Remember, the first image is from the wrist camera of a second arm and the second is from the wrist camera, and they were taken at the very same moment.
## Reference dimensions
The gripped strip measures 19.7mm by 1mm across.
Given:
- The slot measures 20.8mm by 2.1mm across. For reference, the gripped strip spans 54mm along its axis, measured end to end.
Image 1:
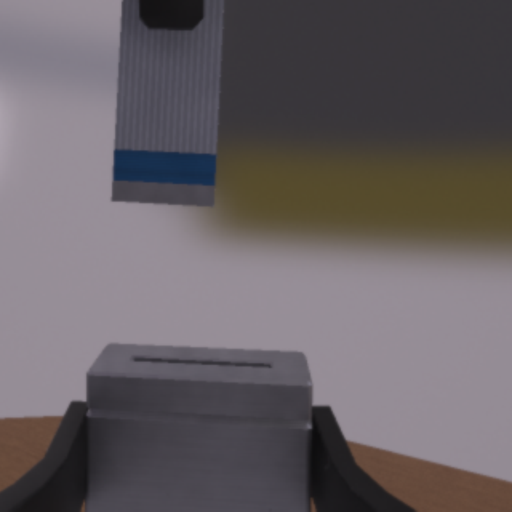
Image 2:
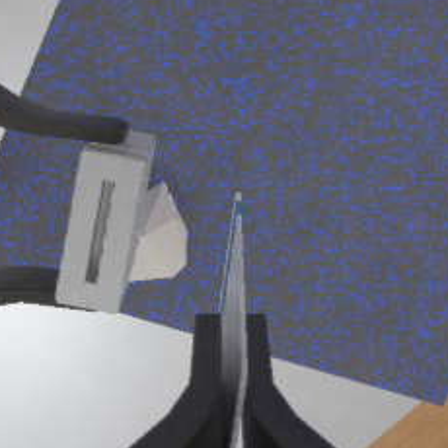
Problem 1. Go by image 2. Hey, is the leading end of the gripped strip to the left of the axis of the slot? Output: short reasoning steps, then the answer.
Tip at (230, 248), slot at (99, 232)
Gap along the axis ≈ 20.9 mm
Pushed straight in, it lands at (230, 209)
Its miss has a component of 121.2 px to the right
Scale that way ≈ 5.04 px/mm
Offset = 121.2 / 5.04 = 24.0 mm
Final answer: No
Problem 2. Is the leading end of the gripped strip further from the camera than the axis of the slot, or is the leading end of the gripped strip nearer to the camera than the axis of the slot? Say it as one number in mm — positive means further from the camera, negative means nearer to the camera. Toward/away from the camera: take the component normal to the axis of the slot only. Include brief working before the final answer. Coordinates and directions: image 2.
Image 2: tip at (230, 248), slot at (99, 232)
Image 1: tip at (162, 203), slot at (201, 361)
Let g be the gap along the axis, d the offset away from image 2's camera, and s the offset to the right in image 2
s ≈ 24.1 mm
In image 2 it looks -7.0 mm out along the axis: 0.37 g + 0.91 d - 0.19 s = -7.0
In image 1 it looks 28.1 mm out along the axis: 0.94 g - 0.05 d + 0.33 s = 28.1
Solving: g = 20.8 mm, d = -11.1 mm
Final answer: -11.1
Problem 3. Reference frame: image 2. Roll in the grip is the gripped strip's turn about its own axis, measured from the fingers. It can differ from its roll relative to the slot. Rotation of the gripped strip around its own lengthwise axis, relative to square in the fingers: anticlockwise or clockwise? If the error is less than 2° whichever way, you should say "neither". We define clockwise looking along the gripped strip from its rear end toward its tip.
Clockwise
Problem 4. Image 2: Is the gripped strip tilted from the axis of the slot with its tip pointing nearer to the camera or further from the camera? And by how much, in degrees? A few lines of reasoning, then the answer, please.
Tip at (230, 248)
30 mm back along its center line: (230, 341)
If it were straight, that would be at (231, 333)
The difference has a component of 8.4 px further from the camera
At about 7.44 px/mm, that's 8.4 / 7.44 = 1.1 mm
Its rear end leans asin(1.1 / 30) = 2° that way, so its tip points nearer to the camera
Final answer: Nearer, 2°
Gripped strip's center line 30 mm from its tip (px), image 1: (170, 47)
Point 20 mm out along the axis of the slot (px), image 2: (80, 273)
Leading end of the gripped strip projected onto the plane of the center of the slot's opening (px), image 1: (161, 313)
